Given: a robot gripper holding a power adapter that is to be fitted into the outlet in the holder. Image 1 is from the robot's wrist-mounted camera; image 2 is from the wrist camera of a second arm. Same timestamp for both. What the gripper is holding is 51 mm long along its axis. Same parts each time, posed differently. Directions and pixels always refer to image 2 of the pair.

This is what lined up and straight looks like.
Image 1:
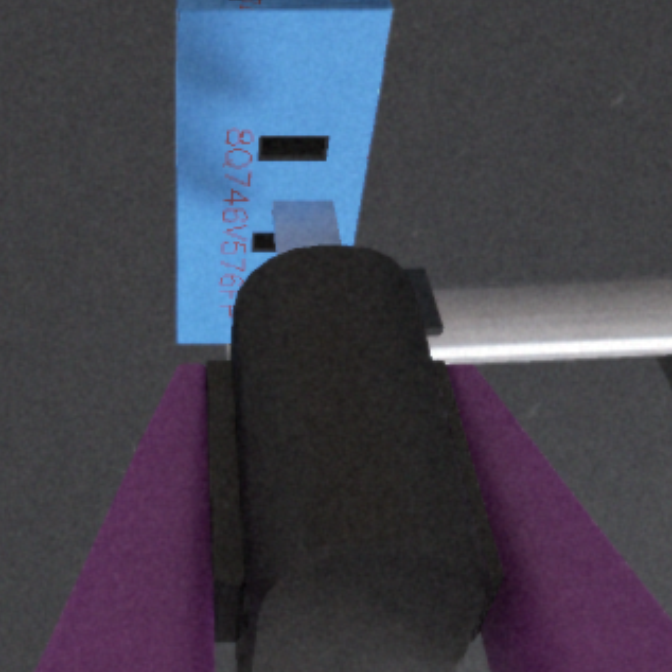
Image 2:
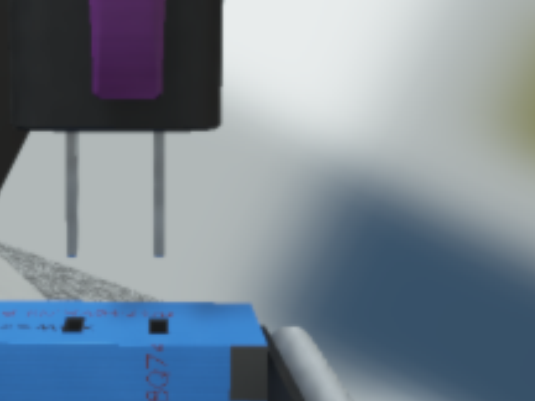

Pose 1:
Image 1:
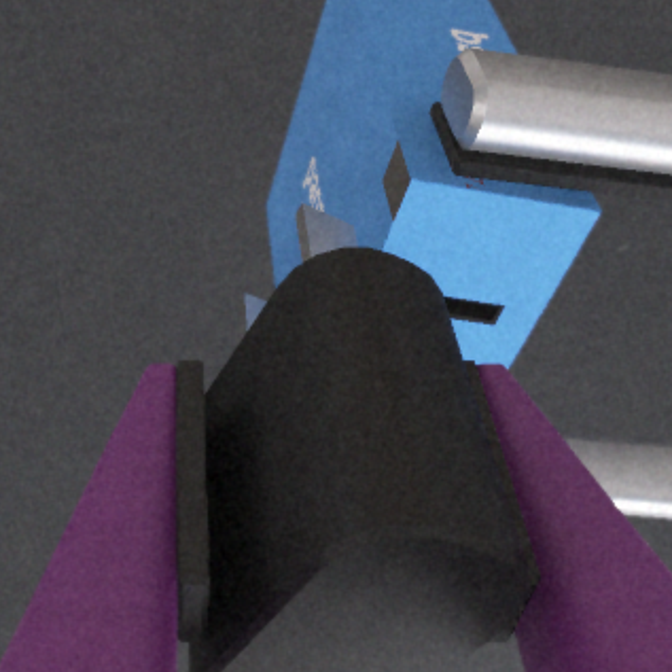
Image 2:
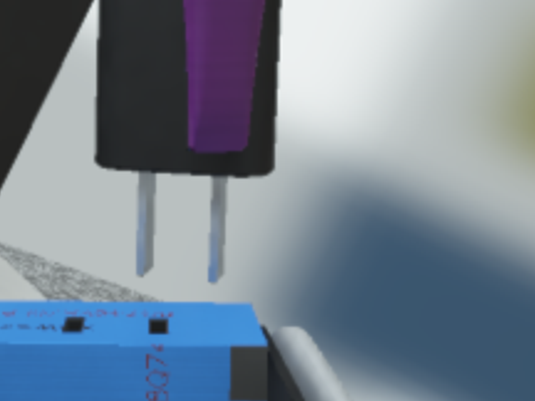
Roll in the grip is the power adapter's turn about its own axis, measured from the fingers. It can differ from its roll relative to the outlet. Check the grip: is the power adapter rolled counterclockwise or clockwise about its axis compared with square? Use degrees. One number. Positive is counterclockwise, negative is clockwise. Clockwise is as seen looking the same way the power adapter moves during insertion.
-25
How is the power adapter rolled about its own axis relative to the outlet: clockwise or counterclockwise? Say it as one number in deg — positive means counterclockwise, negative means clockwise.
-15
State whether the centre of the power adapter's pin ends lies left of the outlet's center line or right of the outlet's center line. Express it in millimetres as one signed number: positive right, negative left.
10
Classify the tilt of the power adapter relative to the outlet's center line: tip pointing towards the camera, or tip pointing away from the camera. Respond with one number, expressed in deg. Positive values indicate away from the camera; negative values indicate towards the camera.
-1
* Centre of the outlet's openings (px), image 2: (115, 325)
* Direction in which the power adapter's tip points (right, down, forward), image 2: [-0.02, 0.99, 0.13]

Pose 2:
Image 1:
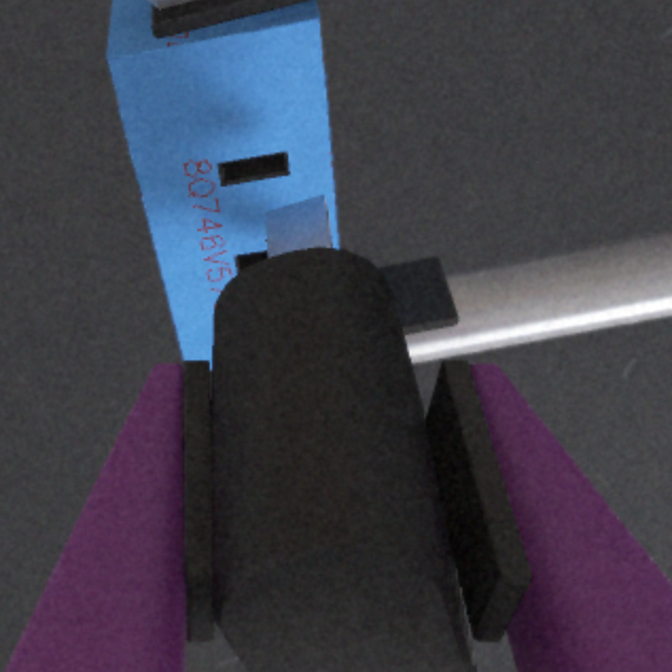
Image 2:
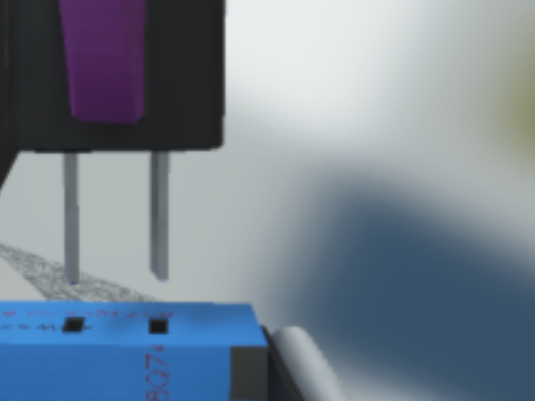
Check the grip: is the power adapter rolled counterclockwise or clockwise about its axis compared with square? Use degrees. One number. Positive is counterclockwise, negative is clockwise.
21
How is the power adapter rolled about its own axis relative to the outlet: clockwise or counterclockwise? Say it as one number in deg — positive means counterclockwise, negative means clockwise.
10
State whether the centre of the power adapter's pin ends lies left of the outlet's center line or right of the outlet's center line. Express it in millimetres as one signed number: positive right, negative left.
0
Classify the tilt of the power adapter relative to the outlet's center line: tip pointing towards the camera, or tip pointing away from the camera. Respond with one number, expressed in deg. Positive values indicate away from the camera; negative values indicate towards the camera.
-2
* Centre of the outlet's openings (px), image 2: (115, 325)
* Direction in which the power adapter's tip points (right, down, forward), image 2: [0.00, 0.99, 0.11]

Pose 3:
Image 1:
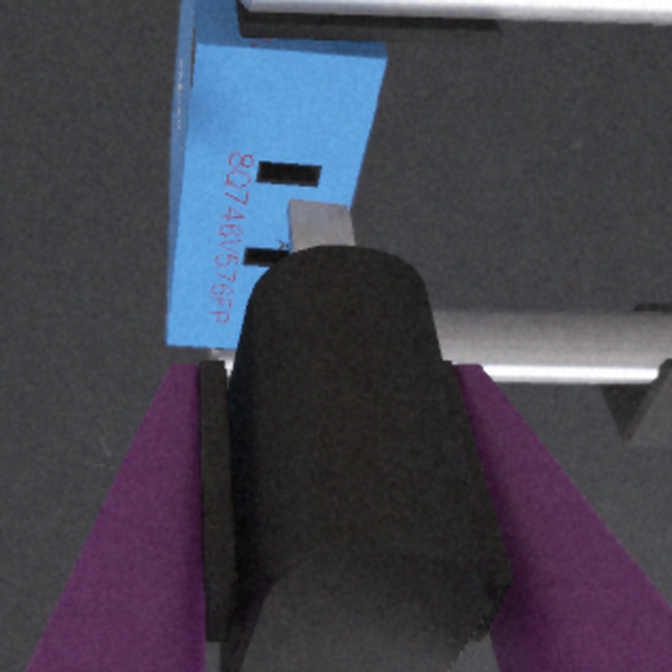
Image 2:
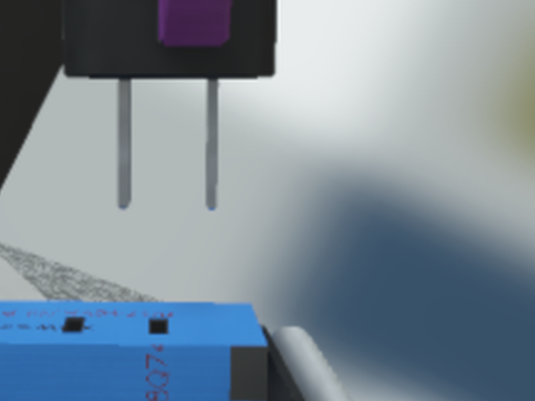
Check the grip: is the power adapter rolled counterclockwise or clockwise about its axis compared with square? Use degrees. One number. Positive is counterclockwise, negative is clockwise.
-7
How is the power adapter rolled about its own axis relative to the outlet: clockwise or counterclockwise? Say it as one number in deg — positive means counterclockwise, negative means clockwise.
-2
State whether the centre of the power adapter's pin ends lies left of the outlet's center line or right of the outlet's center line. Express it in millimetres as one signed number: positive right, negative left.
8
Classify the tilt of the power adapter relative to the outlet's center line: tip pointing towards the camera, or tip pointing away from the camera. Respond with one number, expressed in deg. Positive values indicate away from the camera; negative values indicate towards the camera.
-1
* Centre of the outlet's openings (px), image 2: (115, 325)
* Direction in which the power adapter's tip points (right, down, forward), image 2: [0.00, 0.99, 0.12]

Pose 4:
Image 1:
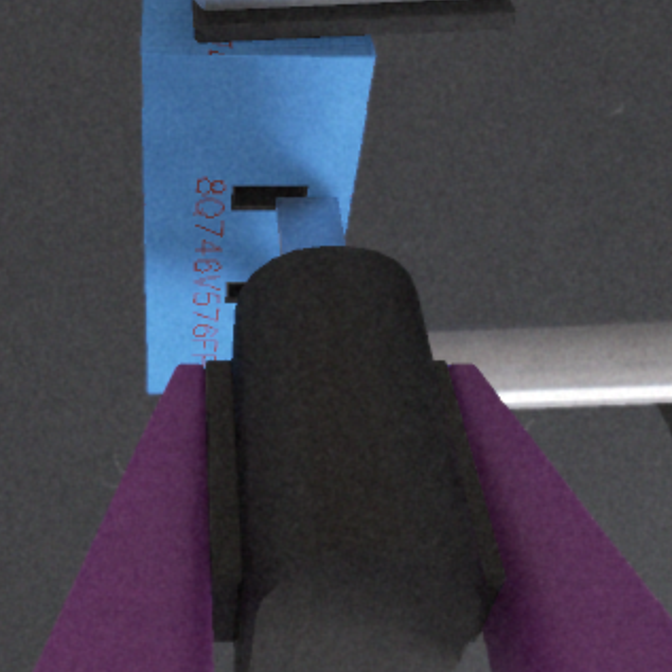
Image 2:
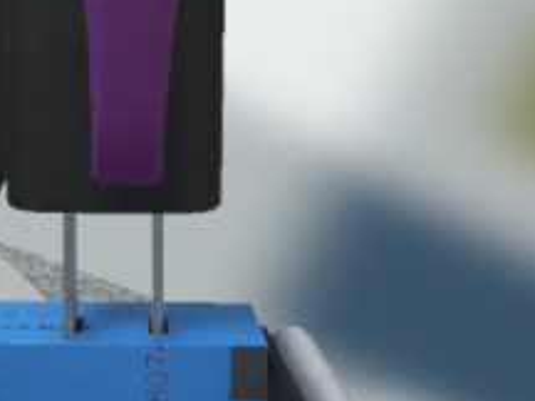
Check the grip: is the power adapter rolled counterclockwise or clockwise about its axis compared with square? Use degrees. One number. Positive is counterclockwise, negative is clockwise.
0
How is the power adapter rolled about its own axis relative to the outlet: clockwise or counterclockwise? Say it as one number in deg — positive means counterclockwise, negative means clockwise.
0
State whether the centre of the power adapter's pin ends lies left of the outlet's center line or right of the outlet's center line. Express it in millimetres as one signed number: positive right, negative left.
0
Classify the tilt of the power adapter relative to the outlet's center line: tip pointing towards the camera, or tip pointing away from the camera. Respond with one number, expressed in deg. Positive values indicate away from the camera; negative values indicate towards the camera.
-1
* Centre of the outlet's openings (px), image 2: (115, 325)
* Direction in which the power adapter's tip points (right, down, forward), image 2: [0.00, 0.99, 0.12]

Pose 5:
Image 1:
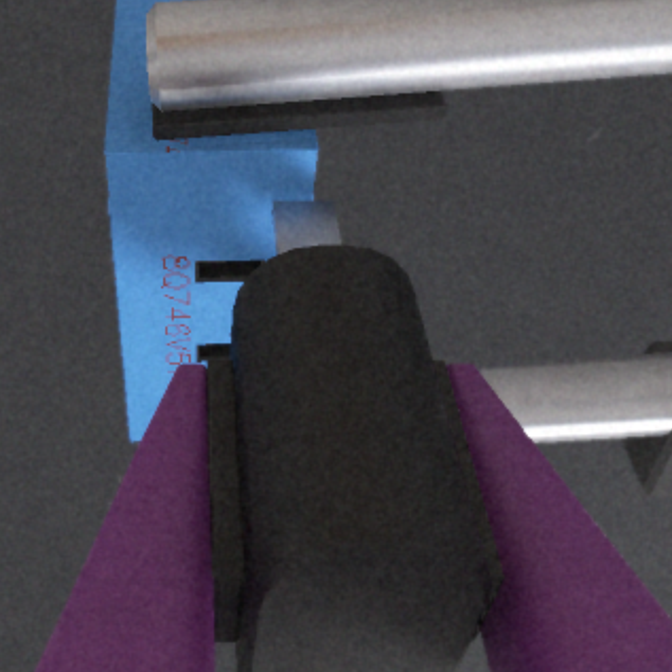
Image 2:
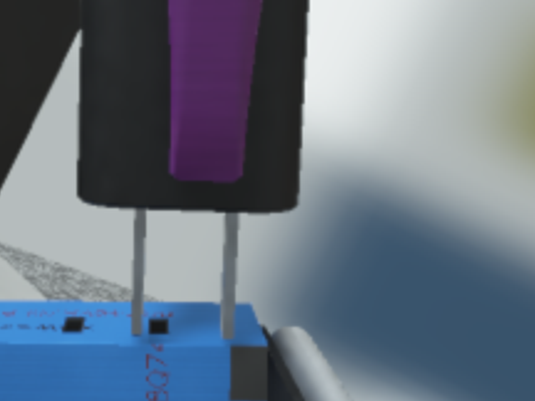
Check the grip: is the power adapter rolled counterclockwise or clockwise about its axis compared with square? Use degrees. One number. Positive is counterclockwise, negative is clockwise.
0
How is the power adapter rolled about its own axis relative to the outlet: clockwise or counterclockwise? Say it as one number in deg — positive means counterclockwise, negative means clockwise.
-1
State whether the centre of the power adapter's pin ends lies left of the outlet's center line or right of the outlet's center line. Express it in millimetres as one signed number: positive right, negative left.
10
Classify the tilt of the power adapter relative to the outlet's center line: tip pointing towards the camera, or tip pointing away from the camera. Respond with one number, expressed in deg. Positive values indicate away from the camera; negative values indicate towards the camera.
0
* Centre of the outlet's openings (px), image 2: (115, 325)
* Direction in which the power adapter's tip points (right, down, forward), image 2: [-0.03, 0.99, 0.14]
